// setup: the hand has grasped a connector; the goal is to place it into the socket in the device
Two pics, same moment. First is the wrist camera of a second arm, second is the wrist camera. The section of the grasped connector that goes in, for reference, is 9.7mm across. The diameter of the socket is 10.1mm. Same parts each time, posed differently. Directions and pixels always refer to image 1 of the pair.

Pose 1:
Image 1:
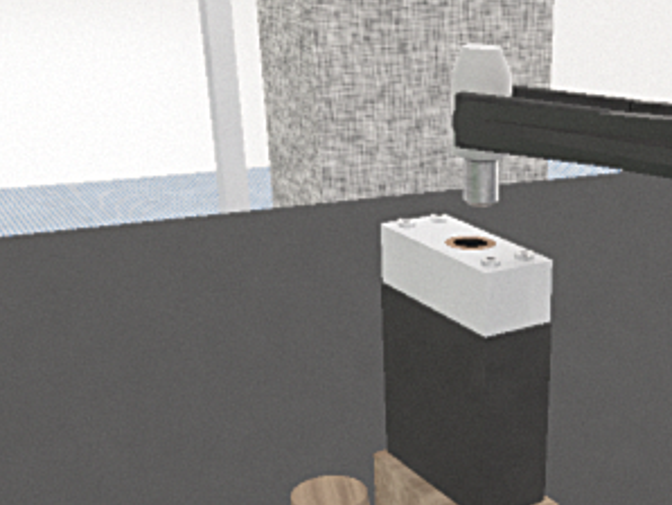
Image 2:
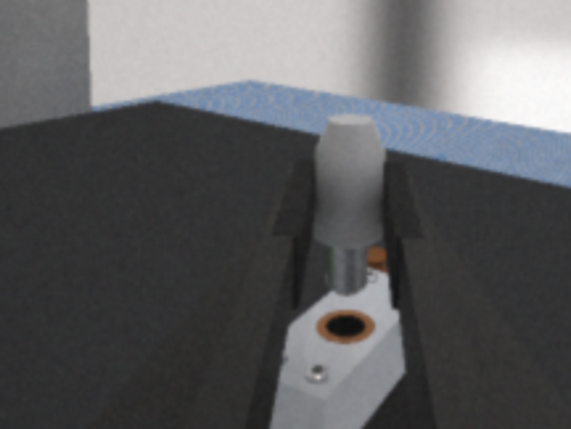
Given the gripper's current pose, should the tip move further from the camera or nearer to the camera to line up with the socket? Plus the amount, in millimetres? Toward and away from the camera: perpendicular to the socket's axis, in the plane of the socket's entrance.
1.3 mm further
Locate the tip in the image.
[480, 203]
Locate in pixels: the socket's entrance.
[470, 242]

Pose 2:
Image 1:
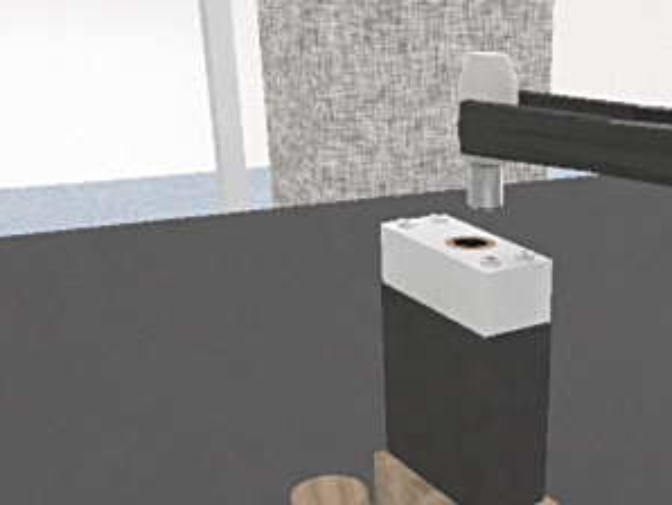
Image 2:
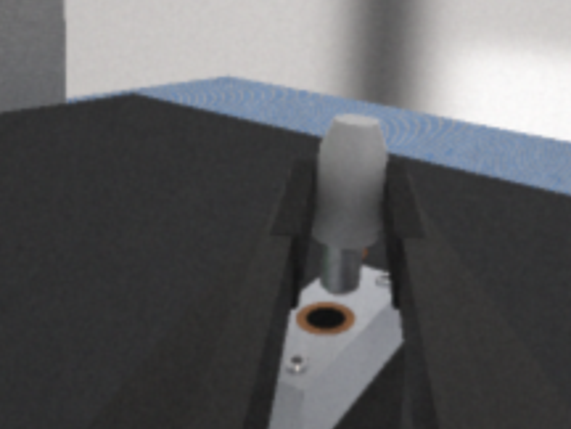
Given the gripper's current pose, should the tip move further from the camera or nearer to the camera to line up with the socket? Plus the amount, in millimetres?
1.2 mm nearer
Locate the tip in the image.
[485, 208]
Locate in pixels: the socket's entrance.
[470, 242]

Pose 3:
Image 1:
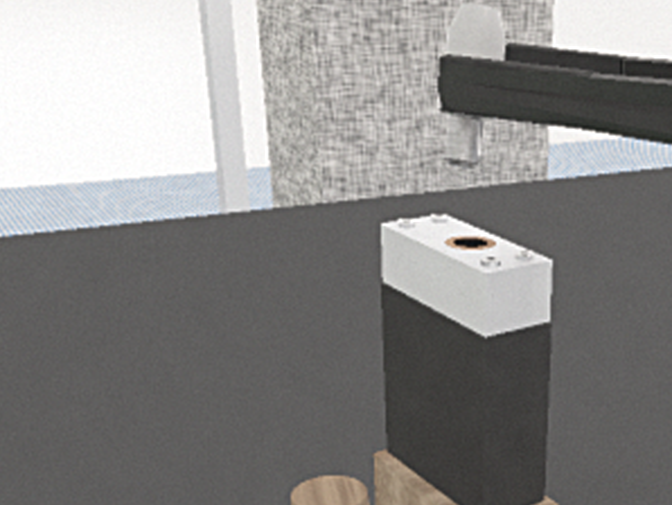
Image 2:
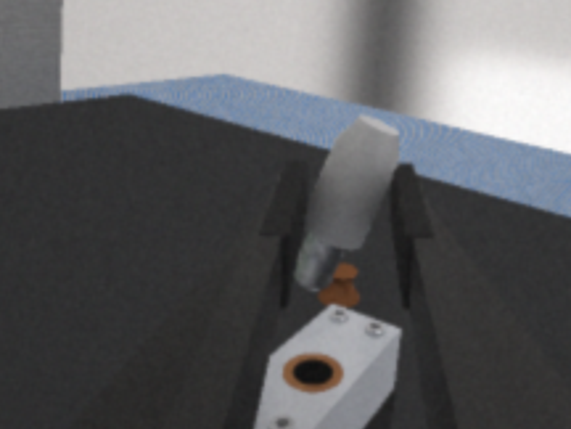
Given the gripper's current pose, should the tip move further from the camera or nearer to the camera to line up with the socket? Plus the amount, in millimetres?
2.1 mm further
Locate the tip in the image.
[460, 166]
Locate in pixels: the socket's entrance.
[470, 242]

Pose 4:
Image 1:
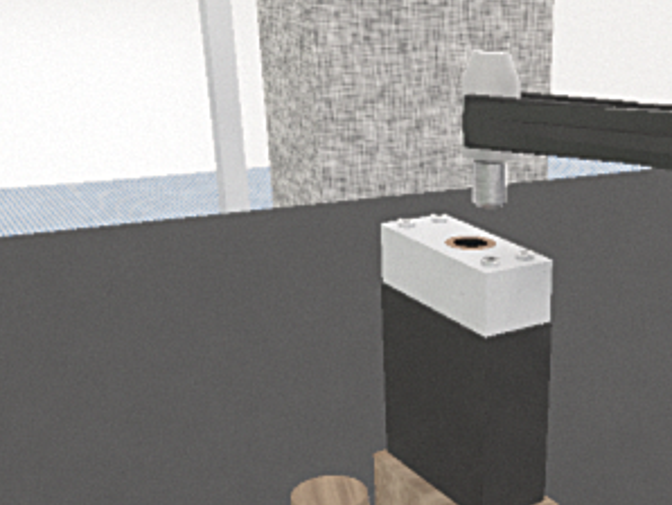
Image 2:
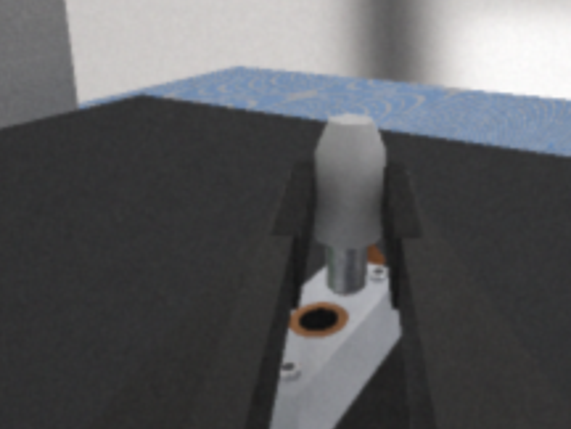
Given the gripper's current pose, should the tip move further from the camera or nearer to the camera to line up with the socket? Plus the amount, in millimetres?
5.4 mm nearer
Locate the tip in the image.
[489, 206]
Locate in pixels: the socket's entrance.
[470, 242]
